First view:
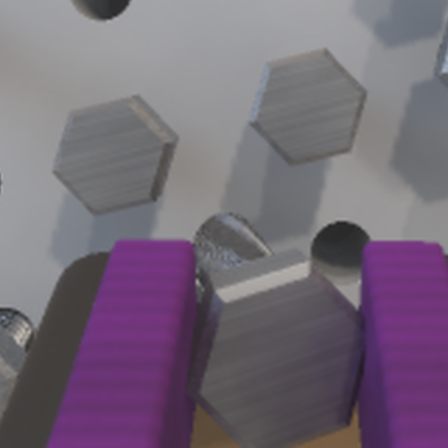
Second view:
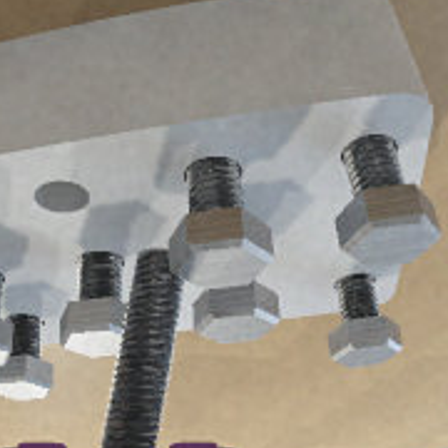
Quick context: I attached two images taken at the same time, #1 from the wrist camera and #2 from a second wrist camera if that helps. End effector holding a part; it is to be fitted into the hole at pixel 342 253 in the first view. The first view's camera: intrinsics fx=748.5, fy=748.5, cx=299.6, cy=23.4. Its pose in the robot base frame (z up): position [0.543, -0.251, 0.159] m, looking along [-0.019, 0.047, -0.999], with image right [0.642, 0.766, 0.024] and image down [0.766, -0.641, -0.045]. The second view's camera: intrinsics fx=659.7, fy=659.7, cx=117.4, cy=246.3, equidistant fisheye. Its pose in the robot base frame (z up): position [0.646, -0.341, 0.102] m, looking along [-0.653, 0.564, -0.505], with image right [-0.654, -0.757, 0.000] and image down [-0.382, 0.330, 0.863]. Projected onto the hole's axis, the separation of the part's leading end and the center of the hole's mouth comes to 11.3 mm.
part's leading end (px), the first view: (224, 243)
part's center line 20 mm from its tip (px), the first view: (242, 277)
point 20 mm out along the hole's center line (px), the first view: (353, 290)
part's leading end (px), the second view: (162, 259)
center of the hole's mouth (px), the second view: (61, 197)
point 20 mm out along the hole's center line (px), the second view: (56, 291)
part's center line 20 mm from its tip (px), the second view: (144, 359)
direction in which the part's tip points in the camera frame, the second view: [0.18, -0.86, 0.47]
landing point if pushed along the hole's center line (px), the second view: (160, 209)
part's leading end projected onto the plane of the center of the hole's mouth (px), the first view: (230, 227)
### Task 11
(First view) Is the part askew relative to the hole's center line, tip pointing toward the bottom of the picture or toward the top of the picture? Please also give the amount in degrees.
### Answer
1.4 degrees down
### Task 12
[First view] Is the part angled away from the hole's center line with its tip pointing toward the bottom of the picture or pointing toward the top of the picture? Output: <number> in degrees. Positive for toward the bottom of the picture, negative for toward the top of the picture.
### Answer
+1.4
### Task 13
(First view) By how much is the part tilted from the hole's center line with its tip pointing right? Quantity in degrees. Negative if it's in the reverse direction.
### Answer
-10.6
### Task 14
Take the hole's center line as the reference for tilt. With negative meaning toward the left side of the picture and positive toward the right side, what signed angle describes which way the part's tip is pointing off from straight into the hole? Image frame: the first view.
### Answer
-10.6°
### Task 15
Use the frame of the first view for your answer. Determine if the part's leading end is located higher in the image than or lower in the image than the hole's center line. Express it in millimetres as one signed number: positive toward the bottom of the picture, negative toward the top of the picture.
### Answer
-4.5
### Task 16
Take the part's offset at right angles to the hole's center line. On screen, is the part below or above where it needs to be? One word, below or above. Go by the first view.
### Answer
above
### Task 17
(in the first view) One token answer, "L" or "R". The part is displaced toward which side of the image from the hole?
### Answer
L
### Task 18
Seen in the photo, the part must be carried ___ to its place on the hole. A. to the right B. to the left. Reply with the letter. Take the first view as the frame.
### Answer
A
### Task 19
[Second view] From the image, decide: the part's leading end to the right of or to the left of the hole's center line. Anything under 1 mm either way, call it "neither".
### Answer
right
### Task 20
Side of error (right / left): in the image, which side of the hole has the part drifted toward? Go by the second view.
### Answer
Right
